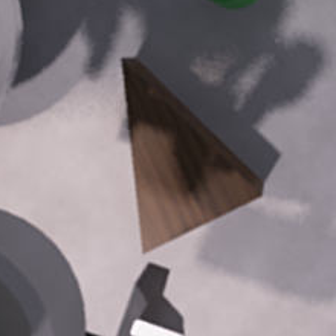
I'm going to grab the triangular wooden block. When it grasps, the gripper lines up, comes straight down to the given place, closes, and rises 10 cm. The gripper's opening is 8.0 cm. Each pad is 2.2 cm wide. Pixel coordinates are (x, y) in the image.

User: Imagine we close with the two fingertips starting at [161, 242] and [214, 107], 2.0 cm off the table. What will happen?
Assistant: A finger hits the triangular wooden block on the way in.
